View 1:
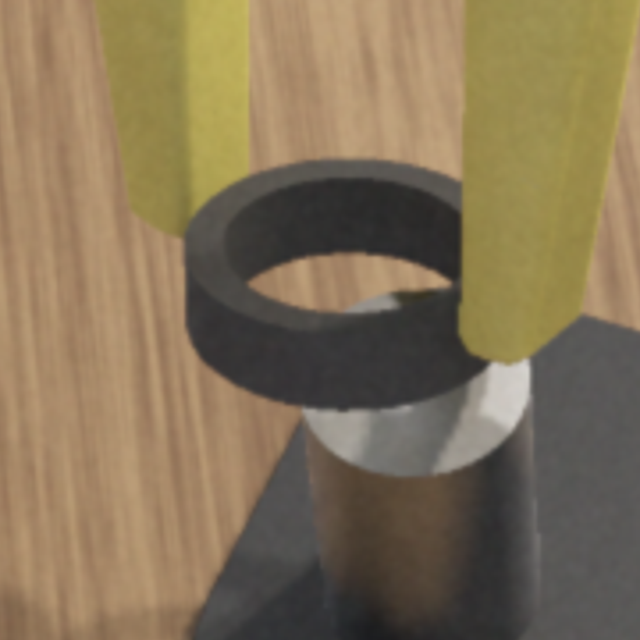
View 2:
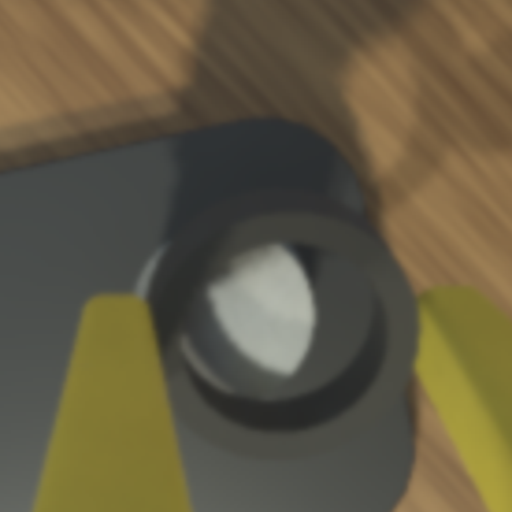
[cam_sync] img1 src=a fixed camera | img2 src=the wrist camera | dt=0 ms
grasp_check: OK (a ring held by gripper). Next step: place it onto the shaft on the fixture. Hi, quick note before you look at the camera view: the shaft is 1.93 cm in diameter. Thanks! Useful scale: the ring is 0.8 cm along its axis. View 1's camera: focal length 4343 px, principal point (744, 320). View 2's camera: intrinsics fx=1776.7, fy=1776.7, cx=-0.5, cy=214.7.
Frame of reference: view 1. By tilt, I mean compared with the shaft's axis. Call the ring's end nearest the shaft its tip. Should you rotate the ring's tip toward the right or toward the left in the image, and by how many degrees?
Toward the right, 5°
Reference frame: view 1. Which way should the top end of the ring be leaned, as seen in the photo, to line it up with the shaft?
Left
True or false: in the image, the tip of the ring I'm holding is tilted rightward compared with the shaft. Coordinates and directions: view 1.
False
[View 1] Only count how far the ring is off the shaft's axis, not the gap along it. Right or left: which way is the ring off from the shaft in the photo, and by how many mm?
Left, 4.9 mm
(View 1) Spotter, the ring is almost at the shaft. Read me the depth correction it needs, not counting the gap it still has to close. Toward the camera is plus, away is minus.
+2.7 mm
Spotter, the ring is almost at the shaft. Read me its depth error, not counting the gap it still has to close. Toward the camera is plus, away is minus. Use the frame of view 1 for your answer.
-2.7 mm
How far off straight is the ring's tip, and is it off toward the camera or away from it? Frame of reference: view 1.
20°, toward the camera
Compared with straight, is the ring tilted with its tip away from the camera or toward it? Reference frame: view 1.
It's tilted with its tip toward the camera.
